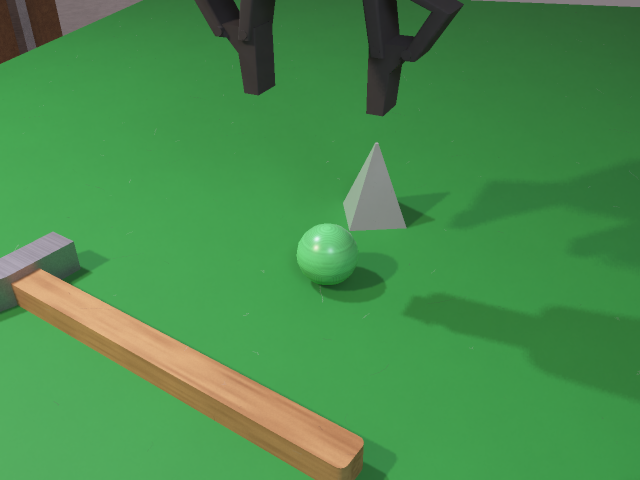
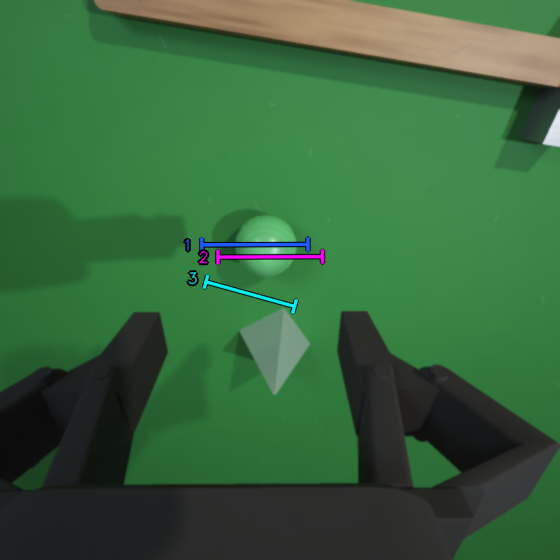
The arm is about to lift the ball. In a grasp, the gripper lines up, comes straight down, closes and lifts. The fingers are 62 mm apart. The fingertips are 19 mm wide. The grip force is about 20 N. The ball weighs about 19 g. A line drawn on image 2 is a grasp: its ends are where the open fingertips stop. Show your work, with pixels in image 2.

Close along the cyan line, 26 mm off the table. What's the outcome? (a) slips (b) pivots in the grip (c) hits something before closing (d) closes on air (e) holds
Open fingertips: (205, 281) and (294, 306)
Way in: clear.
Between the pads: nothing. They close 6 mm to the side of it.
Answer: d
